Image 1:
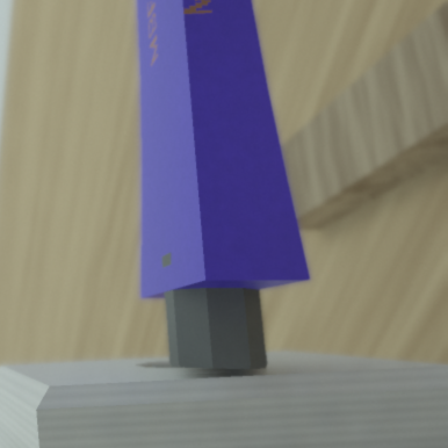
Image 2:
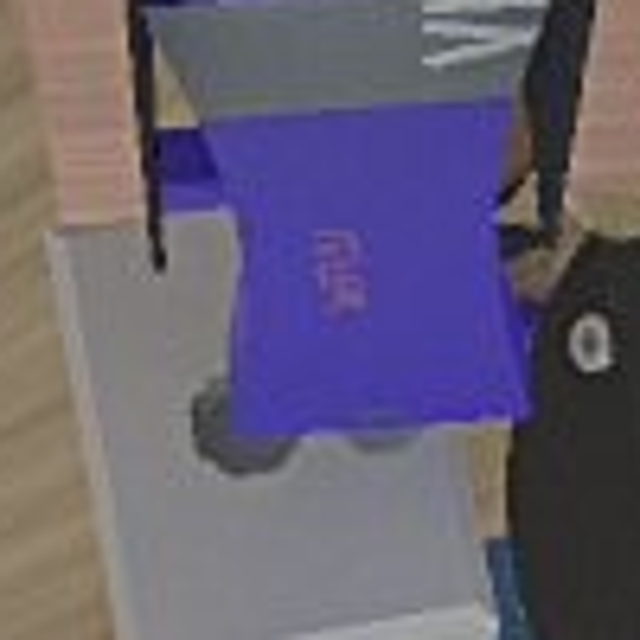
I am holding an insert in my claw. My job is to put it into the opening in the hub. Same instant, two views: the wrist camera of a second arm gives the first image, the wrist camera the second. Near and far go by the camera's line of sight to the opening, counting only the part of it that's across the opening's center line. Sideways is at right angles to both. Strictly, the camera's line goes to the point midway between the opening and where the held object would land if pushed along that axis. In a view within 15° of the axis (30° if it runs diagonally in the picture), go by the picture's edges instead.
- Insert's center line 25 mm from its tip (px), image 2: (370, 276)
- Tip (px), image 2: (380, 408)
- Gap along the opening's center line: 0.4 mm
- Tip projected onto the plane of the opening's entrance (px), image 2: (380, 410)
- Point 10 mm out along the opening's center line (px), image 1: (169, 255)
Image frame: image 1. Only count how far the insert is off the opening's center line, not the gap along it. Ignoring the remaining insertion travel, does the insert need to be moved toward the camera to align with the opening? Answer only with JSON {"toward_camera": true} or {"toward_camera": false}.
{"toward_camera": false}
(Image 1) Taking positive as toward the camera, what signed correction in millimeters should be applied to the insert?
-8.7 mm
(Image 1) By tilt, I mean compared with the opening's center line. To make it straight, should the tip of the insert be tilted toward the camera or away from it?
The tip should be tilted 3° away from the camera.
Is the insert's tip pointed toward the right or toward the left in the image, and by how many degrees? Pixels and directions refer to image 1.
Toward the left, 2°
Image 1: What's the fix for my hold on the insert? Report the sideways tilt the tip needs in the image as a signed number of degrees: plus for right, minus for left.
2°
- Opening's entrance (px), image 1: (182, 364)
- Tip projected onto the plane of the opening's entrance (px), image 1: (217, 372)
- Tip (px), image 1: (217, 367)
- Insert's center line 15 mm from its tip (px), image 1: (201, 183)
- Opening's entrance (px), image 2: (246, 420)
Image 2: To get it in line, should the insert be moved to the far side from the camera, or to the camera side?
To the camera side, 0.9 mm.
